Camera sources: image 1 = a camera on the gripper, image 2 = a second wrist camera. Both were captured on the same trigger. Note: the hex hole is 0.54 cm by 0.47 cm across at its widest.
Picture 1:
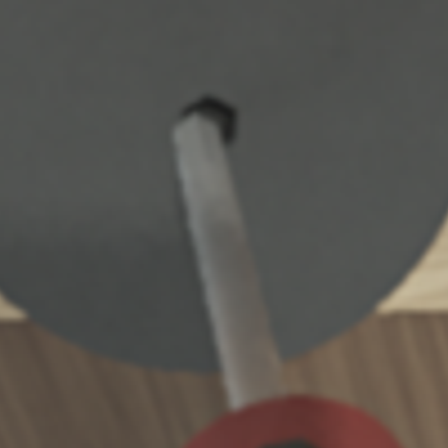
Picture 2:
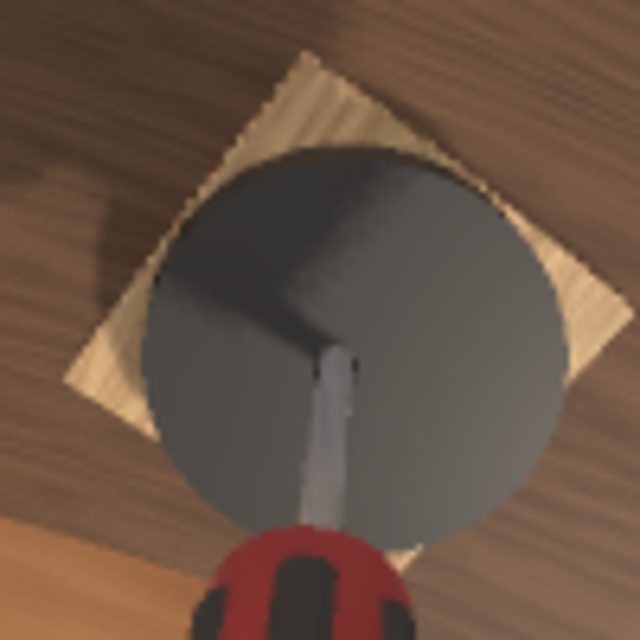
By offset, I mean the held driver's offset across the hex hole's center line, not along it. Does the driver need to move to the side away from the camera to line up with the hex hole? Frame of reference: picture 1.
No

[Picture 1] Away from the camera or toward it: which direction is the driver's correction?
Toward the camera.

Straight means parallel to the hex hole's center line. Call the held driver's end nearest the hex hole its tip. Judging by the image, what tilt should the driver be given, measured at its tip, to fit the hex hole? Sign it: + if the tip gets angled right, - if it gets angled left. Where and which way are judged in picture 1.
9°

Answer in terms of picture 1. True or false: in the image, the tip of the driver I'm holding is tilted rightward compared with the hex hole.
False

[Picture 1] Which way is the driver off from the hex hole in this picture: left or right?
left

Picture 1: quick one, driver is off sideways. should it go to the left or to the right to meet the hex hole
to the right

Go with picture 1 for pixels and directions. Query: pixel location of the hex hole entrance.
(210, 125)

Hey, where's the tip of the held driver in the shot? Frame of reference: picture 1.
(195, 136)

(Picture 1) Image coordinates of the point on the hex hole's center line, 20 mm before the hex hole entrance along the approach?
(201, 227)

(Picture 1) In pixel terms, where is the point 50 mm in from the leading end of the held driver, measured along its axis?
(267, 430)

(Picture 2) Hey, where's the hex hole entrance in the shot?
(335, 370)

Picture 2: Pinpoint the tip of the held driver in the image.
(337, 359)

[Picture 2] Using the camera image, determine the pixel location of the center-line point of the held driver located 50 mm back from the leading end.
(315, 555)

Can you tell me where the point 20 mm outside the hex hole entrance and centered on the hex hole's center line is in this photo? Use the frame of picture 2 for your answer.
(346, 421)

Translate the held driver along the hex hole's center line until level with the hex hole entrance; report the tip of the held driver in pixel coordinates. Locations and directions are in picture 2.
(337, 358)

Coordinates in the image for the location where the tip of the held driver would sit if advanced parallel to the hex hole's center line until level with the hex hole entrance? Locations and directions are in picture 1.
(196, 134)
